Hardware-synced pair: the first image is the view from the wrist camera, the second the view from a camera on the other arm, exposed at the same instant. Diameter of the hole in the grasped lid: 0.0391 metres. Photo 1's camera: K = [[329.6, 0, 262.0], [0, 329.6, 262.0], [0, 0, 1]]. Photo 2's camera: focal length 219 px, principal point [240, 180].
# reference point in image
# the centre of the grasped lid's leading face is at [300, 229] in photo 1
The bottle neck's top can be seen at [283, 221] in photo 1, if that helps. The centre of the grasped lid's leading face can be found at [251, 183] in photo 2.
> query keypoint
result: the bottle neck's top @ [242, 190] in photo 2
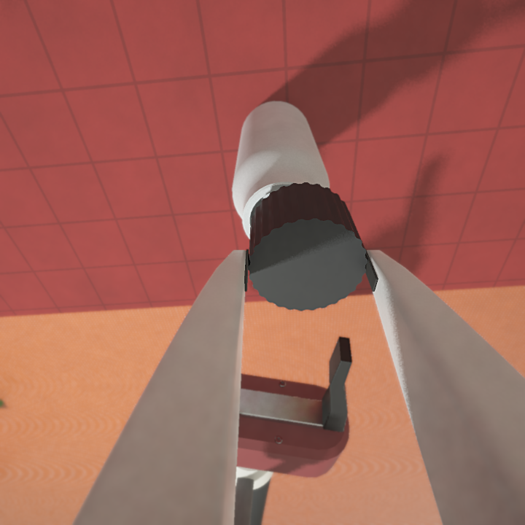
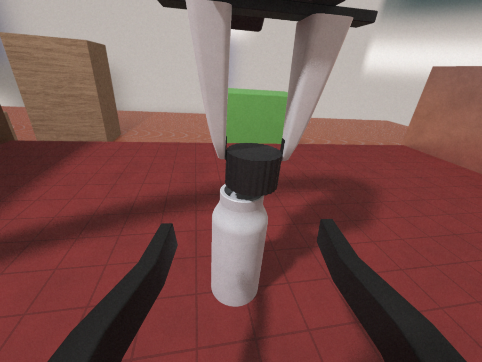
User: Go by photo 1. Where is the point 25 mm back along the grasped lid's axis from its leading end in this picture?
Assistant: [306, 264]

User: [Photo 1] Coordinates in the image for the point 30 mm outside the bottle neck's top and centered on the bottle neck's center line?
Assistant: [287, 262]

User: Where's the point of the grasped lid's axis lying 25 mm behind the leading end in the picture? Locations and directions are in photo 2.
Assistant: [253, 154]

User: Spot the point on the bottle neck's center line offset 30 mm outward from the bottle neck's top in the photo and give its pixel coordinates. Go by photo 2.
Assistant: [245, 156]

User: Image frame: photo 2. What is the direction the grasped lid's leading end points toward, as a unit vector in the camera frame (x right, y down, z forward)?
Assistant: [-0.07, 0.89, 0.44]

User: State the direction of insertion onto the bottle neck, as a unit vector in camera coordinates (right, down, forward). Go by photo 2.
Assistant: [-0.07, 0.89, 0.44]

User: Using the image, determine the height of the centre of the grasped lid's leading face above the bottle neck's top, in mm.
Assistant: 6.7 mm

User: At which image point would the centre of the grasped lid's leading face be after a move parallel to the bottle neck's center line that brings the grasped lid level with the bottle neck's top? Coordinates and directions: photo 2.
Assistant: [250, 190]

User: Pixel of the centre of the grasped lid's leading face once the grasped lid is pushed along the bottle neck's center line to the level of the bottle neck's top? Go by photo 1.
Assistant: [298, 221]

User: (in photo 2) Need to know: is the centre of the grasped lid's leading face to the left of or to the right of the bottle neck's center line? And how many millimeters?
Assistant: right, 6.9 mm

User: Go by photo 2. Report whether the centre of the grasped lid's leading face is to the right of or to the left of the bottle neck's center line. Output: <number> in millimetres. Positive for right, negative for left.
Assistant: +6.9

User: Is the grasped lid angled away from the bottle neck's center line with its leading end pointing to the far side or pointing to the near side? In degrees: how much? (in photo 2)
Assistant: near side, 0.3 deg

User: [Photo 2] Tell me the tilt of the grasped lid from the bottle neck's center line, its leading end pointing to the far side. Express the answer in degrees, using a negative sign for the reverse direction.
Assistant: -0.3

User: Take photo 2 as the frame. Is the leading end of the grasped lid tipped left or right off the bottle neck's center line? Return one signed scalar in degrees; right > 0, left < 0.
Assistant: 0.0

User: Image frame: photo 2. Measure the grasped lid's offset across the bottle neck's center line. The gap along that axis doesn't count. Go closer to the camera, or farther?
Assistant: Closer.
